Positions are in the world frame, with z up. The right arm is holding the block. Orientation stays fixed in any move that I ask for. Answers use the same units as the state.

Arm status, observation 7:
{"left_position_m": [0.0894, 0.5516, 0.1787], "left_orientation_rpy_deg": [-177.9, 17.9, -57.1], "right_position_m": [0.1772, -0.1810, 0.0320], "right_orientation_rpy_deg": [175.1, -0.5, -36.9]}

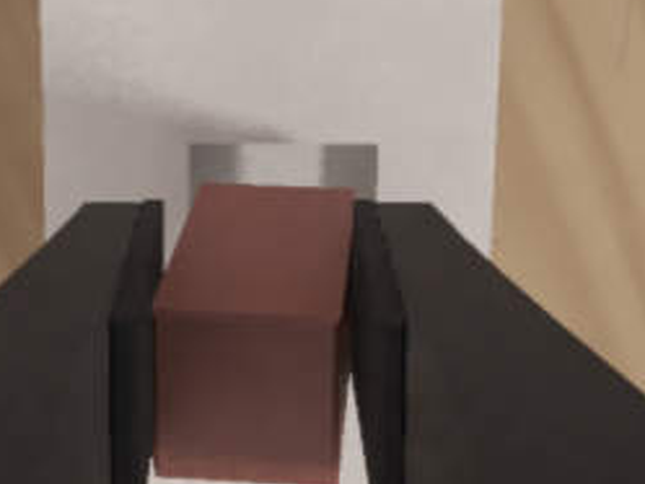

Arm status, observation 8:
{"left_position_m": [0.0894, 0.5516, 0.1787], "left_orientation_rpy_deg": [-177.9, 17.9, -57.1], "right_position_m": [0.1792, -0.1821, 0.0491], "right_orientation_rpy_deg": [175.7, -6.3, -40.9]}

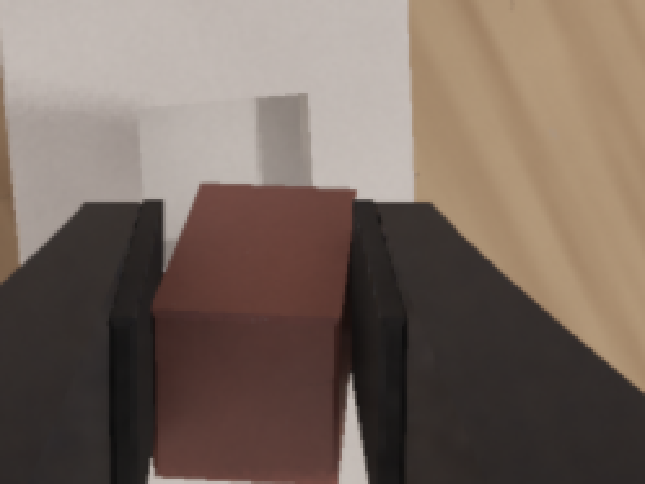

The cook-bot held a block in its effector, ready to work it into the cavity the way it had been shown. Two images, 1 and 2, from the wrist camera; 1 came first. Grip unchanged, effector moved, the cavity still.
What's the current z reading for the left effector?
0.1787 m
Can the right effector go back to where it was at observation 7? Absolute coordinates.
[0.1772, -0.1810, 0.0320]
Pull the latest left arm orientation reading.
[-177.9, 17.9, -57.1]
